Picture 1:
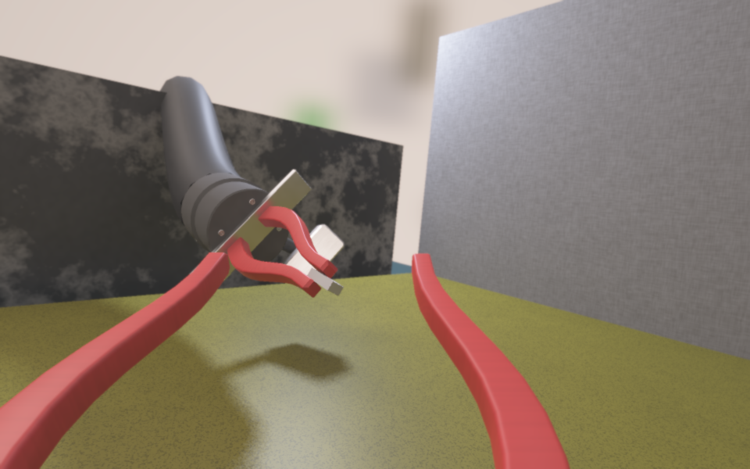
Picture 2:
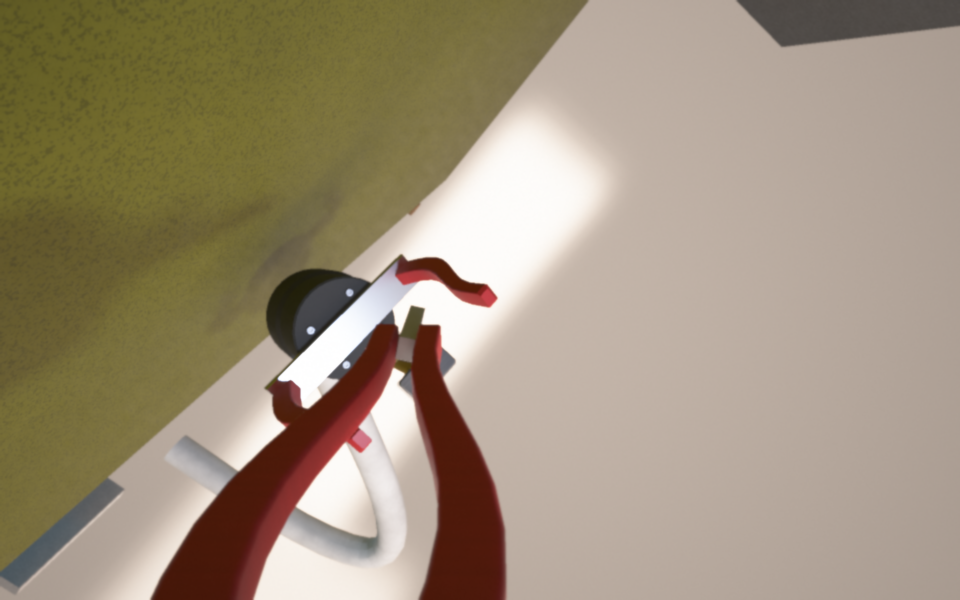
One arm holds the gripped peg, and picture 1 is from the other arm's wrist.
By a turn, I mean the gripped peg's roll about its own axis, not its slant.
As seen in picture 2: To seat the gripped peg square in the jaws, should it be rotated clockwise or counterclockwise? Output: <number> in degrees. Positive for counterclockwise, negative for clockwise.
13

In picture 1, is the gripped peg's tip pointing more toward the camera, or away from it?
toward

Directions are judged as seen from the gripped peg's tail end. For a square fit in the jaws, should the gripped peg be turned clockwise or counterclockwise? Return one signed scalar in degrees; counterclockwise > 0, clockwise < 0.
13

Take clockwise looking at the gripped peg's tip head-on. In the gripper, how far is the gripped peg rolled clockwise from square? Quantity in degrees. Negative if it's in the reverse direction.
-13
